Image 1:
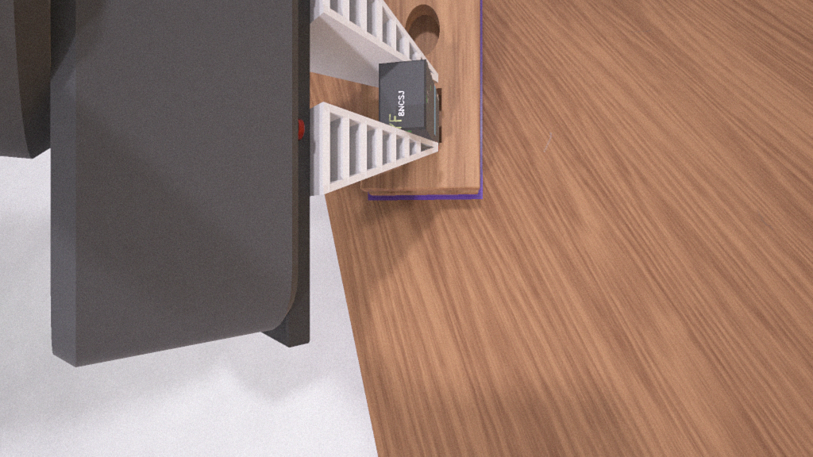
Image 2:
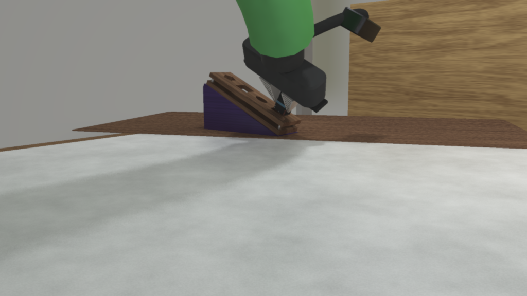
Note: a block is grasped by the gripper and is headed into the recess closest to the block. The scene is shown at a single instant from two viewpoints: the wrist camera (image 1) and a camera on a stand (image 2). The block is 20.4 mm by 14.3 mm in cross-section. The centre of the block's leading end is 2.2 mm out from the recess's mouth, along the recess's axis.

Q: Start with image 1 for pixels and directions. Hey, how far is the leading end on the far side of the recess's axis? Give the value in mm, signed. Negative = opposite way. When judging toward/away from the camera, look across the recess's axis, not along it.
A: -4.4
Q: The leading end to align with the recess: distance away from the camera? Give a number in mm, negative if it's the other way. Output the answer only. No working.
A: 4.4
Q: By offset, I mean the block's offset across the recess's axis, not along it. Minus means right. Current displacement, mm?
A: 1.7 mm
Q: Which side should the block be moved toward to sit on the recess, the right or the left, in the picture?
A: right
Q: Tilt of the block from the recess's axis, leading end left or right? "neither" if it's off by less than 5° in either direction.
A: neither
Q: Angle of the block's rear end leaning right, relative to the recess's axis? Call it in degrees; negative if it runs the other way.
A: -4
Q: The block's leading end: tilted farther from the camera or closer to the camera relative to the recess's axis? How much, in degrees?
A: 1° farther
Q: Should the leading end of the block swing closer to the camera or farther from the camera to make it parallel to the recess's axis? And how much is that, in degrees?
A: 1° closer
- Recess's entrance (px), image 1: x=421, y=116
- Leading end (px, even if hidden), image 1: x=420, y=126
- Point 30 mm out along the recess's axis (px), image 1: x=411, y=82
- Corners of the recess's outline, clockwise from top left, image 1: x=402, y=90, x=441, y=88, x=441, y=142, x=402, y=144
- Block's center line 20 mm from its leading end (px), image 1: x=410, y=109
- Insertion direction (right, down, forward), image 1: [0.15, 0.04, 0.99]
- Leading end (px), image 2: x=281, y=111
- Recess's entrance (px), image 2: x=278, y=111
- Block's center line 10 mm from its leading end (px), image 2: x=284, y=105
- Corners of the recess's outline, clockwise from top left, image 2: x=270, y=107, x=276, y=107, x=287, y=114, x=281, y=115
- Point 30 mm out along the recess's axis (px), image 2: x=286, y=92
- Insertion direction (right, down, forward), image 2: [-0.36, 0.83, 0.42]
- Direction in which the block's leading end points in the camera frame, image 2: [-0.35, 0.81, 0.48]
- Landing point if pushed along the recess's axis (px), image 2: x=280, y=112
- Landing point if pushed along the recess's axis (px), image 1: x=420, y=128
